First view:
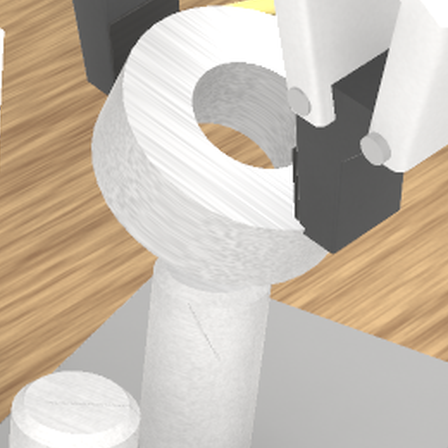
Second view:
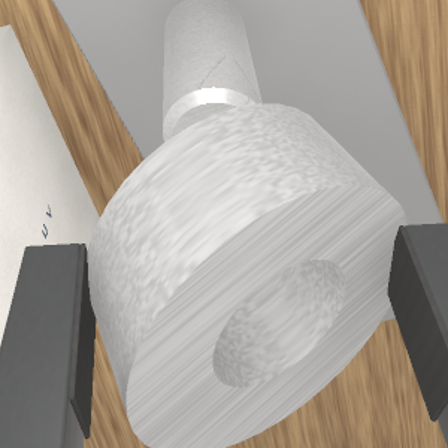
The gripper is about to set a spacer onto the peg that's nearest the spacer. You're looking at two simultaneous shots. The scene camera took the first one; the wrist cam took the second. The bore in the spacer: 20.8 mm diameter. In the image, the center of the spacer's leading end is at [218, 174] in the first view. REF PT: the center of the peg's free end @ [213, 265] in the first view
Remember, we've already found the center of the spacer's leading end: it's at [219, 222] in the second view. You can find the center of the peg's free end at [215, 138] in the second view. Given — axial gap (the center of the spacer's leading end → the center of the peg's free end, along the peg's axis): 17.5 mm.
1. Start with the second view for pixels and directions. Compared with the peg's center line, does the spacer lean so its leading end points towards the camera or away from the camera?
towards

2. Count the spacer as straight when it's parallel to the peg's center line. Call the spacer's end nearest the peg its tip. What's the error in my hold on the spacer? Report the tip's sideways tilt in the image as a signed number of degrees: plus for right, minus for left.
-25°
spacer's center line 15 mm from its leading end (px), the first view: [251, 119]
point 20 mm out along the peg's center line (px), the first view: [225, 162]
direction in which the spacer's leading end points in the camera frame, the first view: [-0.26, 0.53, 0.81]
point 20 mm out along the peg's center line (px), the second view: [225, 234]
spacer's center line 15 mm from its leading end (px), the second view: [276, 314]
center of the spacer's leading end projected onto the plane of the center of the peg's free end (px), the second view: [211, 140]
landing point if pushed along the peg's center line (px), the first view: [208, 264]

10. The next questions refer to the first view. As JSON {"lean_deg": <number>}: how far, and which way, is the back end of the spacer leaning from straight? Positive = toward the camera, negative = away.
{"lean_deg": 20}

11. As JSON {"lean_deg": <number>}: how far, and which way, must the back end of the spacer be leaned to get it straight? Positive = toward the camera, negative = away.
{"lean_deg": -20}

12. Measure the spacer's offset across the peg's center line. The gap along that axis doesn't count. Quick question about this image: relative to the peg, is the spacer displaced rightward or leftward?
It's displaced leftward.

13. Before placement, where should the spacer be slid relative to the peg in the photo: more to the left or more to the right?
It should be slid more to the right.
